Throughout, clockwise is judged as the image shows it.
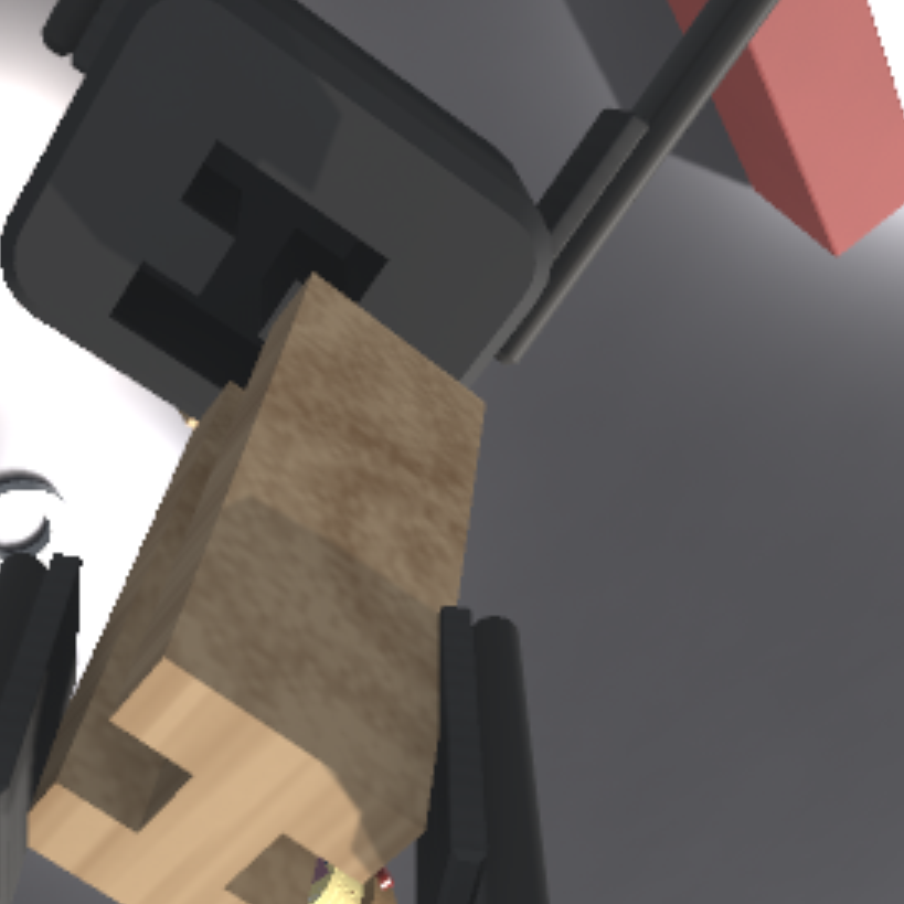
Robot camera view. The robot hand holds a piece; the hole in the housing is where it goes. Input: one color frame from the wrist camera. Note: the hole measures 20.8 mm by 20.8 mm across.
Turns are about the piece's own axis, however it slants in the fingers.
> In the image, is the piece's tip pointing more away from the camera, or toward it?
away
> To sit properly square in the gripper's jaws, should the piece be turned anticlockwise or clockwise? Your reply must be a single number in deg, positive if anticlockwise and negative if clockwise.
+28
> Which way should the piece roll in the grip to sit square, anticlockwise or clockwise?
anticlockwise
